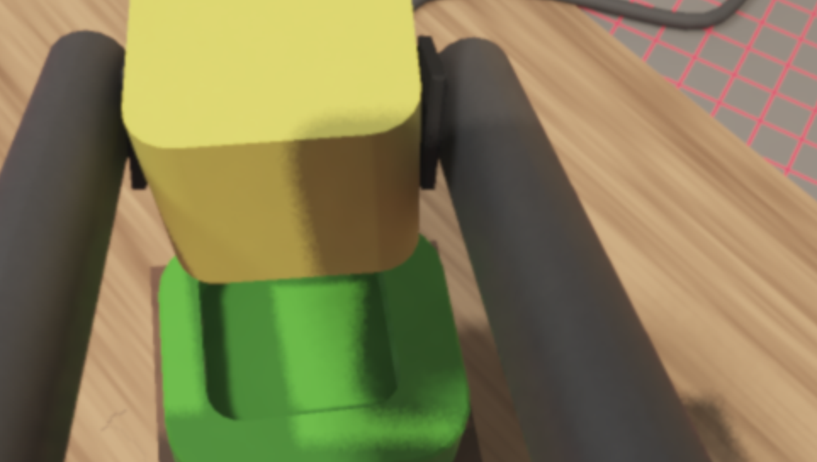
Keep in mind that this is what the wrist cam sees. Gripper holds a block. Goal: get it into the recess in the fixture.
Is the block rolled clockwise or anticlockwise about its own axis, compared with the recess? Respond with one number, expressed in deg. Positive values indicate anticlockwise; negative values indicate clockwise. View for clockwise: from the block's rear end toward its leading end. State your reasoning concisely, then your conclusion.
Across its leading end, its midline runs from (177, 183) to (412, 167)
Matched to the recess, that would run from (177, 191) to (411, 159)
So it's rolled about 5° clockwise
Answer: -5
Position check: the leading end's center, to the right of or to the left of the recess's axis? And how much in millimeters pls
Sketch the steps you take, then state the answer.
Leading end at (295, 175), recess at (297, 326)
Gap along the axis ≈ 45.7 mm
Pushed straight in, it lands at (297, 327)
Its miss has a component of 0.1 px to the right
Scale that way ≈ 5.56 px/mm
Offset = 0.1 / 5.56 = 0.0 mm
Answer: 0.0 mm
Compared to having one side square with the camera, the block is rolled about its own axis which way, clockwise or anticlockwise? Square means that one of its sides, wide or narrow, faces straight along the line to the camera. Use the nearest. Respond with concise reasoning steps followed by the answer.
Across its leading end, its midline runs from (177, 183) to (412, 167)
Square to the camera, that would run from (177, 194) to (411, 156)
So it's rolled about 6° clockwise
Answer: Clockwise
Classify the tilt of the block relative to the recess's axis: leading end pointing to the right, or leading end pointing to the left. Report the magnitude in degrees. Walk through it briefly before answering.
Leading end at (295, 175)
20 mm back along its center line: (279, 82)
If it were straight, that would be at (293, 80)
The difference has a component of 14.2 px to the left
At about 7.97 px/mm, that's 14.2 / 7.97 = 1.8 mm
Its rear end leans asin(1.8 / 20) = 5° that way, so its leading end points to the right
Answer: Right, 5 degrees
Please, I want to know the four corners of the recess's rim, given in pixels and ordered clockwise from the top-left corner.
(195, 255), (377, 238), (406, 403), (207, 425)
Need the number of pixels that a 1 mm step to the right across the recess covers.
5.6
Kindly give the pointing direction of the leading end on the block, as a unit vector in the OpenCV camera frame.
[0.03, 0.49, 0.87]
